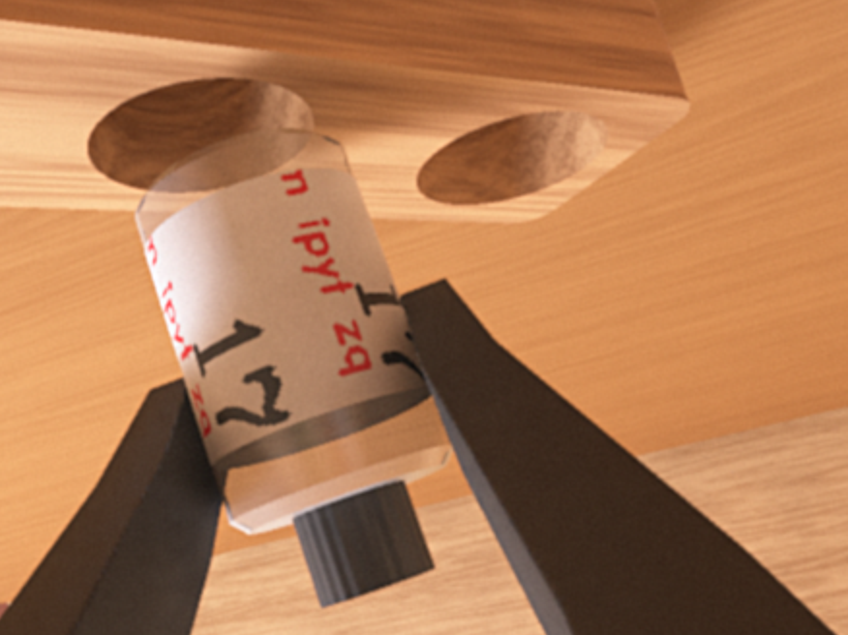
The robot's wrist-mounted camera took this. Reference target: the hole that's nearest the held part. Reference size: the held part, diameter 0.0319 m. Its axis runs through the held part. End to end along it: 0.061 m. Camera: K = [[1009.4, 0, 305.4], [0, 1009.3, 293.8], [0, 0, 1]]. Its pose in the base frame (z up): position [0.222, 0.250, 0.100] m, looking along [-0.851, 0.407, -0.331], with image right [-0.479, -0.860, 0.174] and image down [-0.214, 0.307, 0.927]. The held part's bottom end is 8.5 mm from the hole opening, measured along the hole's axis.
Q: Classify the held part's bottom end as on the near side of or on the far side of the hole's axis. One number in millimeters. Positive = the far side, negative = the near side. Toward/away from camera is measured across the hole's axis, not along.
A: -3.2

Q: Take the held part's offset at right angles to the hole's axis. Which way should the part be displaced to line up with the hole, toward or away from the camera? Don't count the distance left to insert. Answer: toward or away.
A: away

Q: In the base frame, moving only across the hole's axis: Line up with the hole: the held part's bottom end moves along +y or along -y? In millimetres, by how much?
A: 5.4 mm +y

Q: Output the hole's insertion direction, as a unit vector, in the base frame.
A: [0.00, 0.00, -1.00]

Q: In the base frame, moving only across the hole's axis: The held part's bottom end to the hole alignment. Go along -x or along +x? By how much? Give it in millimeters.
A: 0.6 mm -x

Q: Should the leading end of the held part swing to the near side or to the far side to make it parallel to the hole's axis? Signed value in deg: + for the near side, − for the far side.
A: -4

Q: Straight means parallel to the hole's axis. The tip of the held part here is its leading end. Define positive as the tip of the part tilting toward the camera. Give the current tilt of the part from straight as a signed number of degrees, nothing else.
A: 4

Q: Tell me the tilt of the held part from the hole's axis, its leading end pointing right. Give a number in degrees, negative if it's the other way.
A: -9

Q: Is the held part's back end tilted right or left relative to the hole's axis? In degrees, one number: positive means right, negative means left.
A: +9

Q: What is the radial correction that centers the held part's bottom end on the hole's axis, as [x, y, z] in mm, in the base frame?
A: [-0.6, 5.4, 0.0]

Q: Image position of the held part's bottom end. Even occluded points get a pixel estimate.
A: (238, 177)

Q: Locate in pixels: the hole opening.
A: (202, 141)

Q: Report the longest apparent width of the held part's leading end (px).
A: 191

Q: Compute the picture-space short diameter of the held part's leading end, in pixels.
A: 73

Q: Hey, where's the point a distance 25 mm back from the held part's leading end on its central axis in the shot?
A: (292, 335)

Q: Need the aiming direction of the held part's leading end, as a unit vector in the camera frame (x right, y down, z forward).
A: [-0.32, -0.91, 0.25]

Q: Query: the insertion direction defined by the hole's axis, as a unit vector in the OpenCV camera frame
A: [-0.17, -0.93, 0.33]

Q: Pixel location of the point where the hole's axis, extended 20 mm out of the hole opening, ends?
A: (221, 262)

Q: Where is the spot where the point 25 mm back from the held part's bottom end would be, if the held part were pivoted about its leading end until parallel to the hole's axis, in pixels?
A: (265, 338)

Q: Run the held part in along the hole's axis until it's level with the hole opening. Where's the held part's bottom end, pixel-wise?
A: (229, 126)

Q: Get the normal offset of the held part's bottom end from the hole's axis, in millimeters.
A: 5.4
